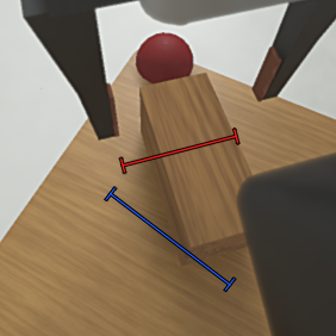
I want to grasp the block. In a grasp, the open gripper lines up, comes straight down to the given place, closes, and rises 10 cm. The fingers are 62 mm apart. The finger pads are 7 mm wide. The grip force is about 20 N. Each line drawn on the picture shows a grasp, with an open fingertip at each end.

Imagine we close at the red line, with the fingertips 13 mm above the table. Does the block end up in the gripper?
Yes
